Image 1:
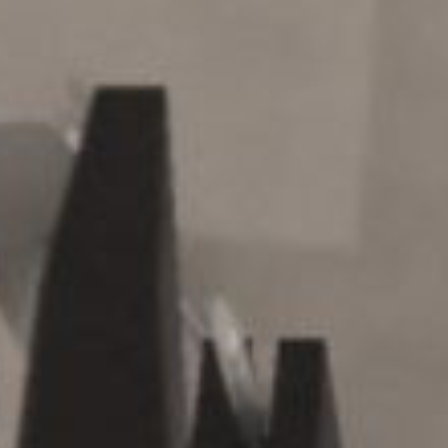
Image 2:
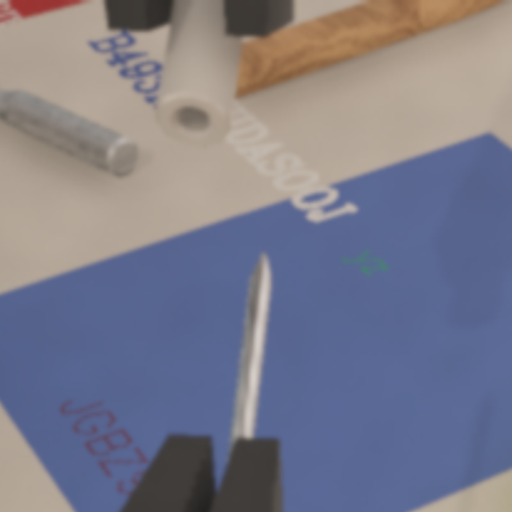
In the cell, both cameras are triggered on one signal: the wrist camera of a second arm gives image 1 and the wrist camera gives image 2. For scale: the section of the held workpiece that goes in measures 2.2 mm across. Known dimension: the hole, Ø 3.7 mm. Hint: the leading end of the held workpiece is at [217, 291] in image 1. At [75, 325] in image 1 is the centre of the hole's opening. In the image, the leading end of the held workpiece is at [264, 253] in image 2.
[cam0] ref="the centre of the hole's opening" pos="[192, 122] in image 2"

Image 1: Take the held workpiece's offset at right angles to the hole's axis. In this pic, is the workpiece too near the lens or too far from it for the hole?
Too far
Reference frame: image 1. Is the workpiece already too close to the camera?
No
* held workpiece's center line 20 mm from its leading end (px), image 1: [240, 381]
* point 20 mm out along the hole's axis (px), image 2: [170, 270]
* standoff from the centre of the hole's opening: 11.6 mm
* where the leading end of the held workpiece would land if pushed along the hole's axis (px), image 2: [274, 171]
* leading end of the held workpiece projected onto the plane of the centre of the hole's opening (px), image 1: [201, 230]
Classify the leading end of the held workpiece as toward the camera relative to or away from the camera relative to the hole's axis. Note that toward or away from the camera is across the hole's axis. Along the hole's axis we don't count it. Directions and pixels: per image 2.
away
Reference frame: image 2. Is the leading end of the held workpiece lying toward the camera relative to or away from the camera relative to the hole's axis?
away
